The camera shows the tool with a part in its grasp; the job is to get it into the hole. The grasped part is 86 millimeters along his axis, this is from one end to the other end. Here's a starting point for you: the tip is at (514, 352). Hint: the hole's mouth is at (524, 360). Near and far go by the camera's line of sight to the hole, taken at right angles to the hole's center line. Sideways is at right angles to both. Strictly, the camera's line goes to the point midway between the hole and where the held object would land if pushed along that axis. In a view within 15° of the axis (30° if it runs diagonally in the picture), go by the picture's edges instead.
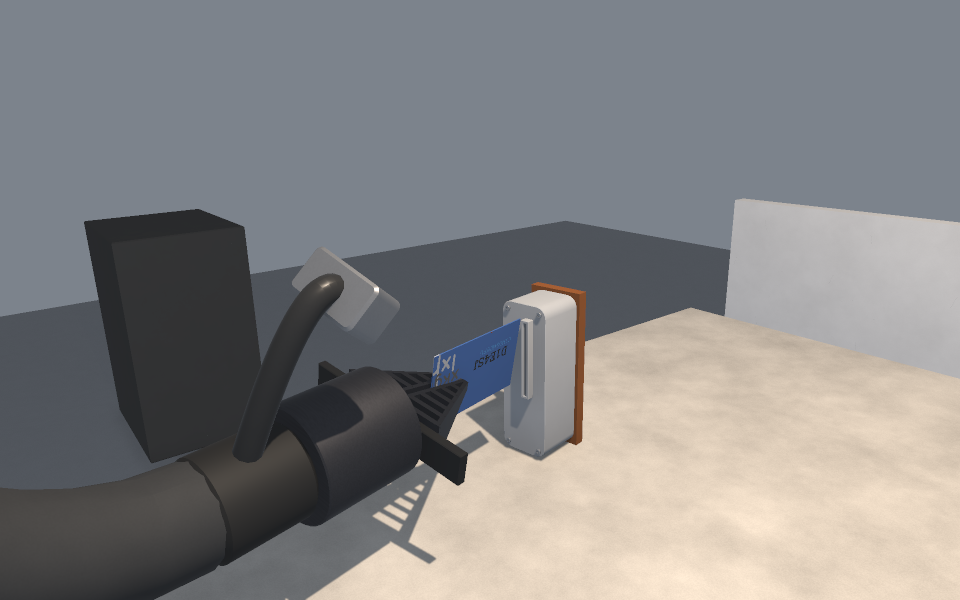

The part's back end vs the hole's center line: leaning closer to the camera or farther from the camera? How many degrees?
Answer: Closer, 1 deg
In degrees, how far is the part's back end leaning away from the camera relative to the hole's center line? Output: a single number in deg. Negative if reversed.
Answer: -1
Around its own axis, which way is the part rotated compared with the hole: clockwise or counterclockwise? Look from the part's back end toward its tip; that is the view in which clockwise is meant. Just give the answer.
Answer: Clockwise
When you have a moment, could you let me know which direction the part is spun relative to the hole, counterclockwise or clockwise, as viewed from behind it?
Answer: Clockwise
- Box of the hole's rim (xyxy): [523, 323, 525, 396]
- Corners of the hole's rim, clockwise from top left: (523, 323), (525, 324), (525, 396), (523, 395)
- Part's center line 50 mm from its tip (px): (468, 375)
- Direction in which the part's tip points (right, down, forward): [0.65, -0.25, 0.72]
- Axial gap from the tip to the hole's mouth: 7.1 mm
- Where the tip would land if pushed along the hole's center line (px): (521, 349)
